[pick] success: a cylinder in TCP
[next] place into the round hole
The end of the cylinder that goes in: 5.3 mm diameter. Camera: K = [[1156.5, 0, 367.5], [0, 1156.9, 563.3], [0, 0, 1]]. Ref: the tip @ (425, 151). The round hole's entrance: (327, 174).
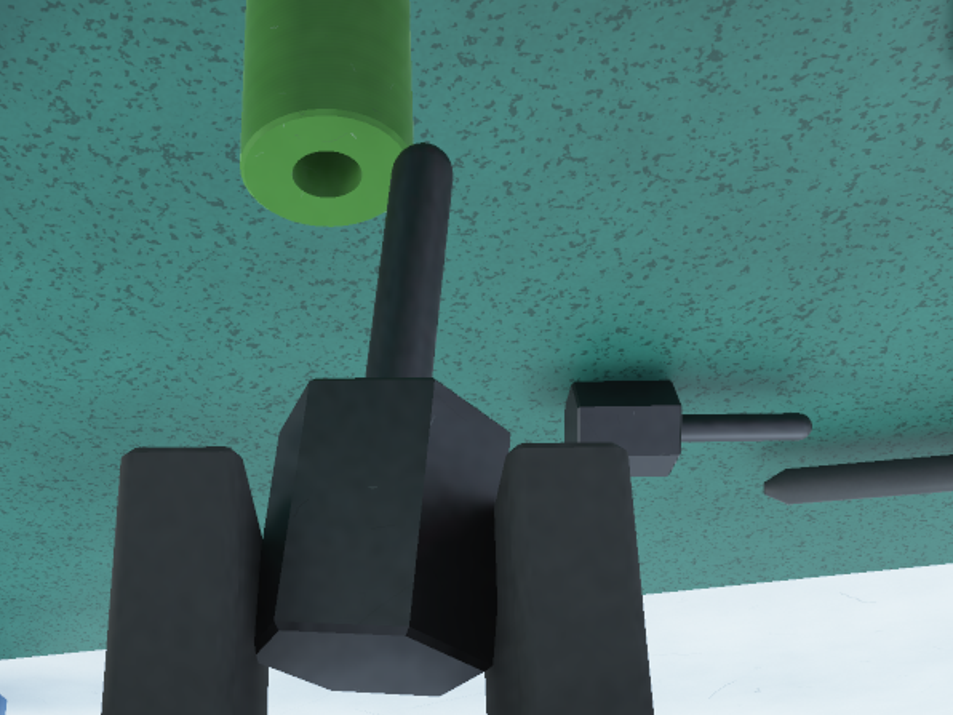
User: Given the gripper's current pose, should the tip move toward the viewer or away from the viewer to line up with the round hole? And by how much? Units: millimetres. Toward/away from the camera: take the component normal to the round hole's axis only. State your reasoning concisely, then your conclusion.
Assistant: Tip at (425, 151), round hole at (327, 174)
Gap along the axis ≈ 2.8 mm
Pushed straight in, it lands at (424, 125)
Its miss has a component of 48.1 px toward the viewer
Scale that way ≈ 7.66 px/mm
Offset = 48.1 / 7.66 = 6.3 mm
So: away, 6.3 mm

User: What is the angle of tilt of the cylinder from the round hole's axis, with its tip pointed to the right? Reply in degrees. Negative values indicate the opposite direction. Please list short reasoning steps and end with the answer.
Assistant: Tip at (425, 151)
30 mm back along its center line: (388, 462)
If it were straight, that would be at (434, 465)
The difference has a component of 46.2 px to the left
At about 12.94 px/mm, that's 46.2 / 12.94 = 3.6 mm
Its back end leans asin(3.6 / 30) = 7° that way, so its tip points to the right
So: 7

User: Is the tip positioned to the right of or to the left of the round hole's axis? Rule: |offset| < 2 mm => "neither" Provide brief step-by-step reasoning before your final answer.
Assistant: Tip at (425, 151), round hole at (327, 174)
Gap along the axis ≈ 2.8 mm
Pushed straight in, it lands at (424, 125)
Its miss has a component of 97.6 px to the right
Scale that way ≈ 11.12 px/mm
Offset = 97.6 / 11.12 = 8.8 mm
So: right

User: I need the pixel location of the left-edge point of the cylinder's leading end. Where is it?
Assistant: (411, 150)

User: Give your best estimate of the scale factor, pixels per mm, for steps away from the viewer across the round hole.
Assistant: 7.3

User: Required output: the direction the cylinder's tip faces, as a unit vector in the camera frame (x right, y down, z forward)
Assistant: [0.11, -0.93, 0.35]

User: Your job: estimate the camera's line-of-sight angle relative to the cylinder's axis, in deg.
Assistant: 50°

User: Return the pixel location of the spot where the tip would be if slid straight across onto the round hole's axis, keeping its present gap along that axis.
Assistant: (327, 199)
